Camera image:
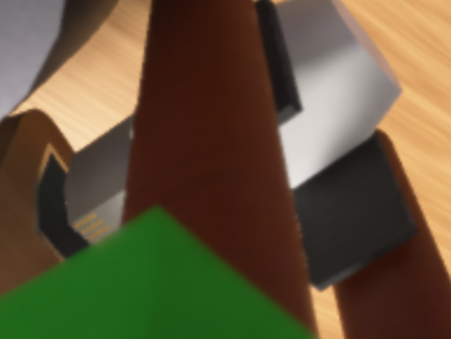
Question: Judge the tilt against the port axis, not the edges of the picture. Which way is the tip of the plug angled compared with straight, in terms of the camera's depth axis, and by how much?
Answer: Away from the camera, 6°
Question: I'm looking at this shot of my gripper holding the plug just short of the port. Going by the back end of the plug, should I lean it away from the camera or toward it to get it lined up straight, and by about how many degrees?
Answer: Away from the camera, 6°
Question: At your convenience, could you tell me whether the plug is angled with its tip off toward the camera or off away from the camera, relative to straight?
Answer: Away
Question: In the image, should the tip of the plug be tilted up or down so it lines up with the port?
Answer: up
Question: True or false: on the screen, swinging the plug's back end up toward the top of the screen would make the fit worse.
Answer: True
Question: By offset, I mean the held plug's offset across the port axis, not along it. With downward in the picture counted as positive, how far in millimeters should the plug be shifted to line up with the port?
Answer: -0.8 mm
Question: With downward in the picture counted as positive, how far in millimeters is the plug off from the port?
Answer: +0.8 mm
